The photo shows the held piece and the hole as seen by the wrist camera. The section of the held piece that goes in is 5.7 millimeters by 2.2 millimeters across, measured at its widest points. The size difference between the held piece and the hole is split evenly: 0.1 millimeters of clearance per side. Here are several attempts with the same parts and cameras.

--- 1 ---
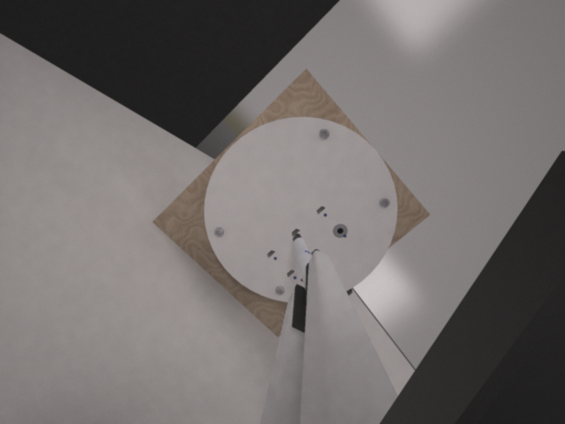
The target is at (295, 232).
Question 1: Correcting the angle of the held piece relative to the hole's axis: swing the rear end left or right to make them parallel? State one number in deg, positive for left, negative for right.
+4
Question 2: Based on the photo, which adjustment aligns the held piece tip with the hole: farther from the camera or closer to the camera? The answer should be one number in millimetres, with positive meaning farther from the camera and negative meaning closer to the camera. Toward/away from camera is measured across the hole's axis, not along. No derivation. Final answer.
0

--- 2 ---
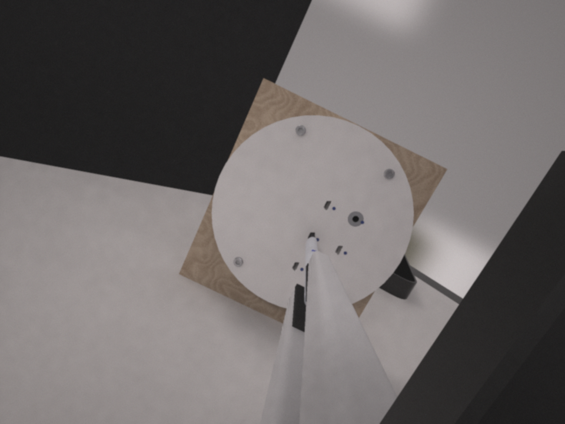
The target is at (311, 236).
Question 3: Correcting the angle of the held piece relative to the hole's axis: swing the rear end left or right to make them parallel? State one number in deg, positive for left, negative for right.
0
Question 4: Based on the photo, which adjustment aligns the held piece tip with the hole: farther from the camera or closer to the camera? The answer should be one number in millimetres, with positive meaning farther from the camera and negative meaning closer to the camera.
0

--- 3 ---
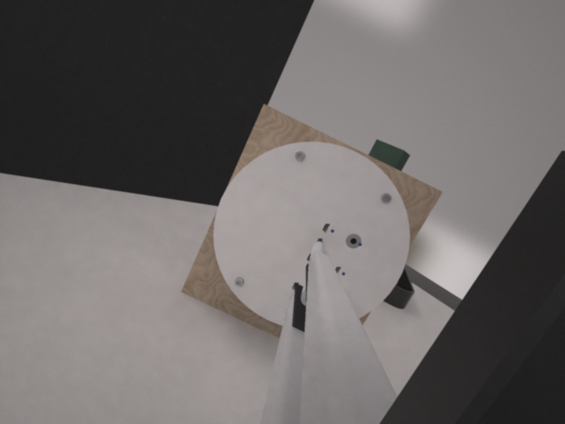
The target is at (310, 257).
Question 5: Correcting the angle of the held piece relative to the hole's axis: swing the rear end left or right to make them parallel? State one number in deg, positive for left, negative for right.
-4
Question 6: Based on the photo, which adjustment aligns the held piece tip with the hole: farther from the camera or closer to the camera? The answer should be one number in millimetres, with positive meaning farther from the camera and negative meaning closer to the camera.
+10

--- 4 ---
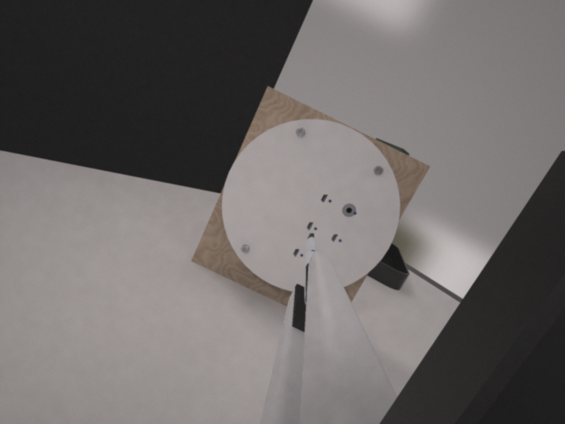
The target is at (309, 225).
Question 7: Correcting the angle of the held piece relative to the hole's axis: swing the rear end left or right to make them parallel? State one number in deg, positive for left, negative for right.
0
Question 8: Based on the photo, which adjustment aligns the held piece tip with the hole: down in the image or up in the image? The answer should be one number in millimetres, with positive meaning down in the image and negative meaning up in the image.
0

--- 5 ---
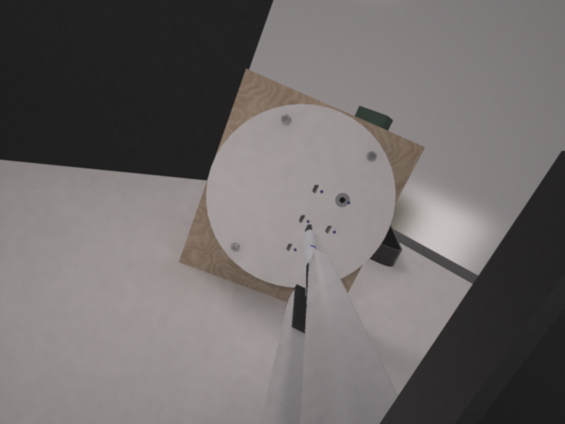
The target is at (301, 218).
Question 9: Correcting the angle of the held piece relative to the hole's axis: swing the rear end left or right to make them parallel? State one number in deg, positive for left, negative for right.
-1
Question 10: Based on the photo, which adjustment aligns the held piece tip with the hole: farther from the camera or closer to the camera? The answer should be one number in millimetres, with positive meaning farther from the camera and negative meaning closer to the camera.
-1

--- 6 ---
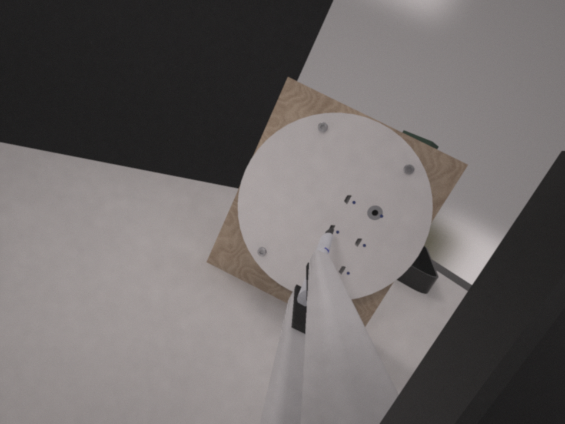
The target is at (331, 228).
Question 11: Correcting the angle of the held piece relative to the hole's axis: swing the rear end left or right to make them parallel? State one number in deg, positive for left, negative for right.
-6
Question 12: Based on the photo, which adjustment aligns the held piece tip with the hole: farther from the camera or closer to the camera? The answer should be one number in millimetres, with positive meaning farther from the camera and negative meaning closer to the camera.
+2

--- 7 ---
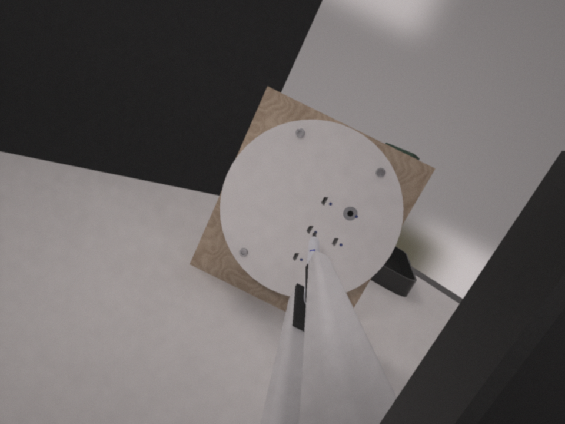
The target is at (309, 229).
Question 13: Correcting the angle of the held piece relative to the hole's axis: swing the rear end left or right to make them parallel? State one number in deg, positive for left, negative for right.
0
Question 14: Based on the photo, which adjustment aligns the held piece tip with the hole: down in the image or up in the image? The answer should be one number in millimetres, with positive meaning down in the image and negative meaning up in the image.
+1

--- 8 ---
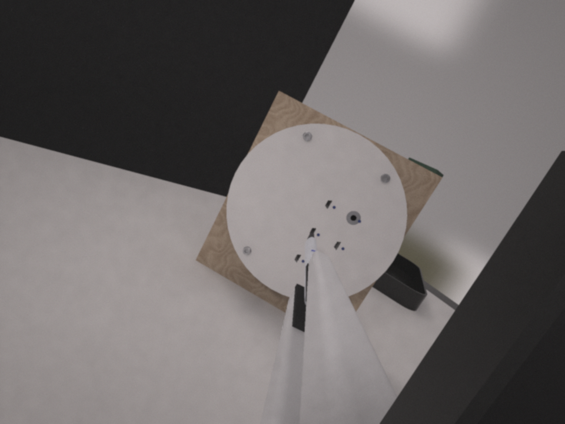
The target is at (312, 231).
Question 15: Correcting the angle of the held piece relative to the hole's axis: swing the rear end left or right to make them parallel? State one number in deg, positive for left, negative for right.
+5
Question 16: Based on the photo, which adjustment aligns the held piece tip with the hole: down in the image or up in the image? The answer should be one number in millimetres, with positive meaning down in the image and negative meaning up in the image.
+2
